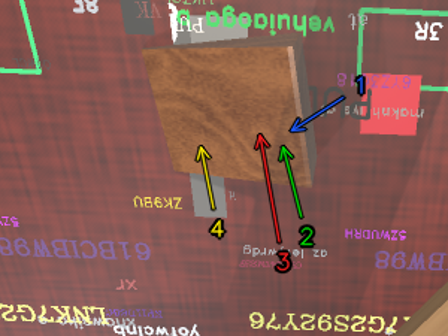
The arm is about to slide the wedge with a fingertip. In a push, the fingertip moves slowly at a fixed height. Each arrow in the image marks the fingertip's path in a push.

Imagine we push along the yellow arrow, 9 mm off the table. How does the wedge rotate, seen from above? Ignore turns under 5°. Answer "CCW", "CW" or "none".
CW
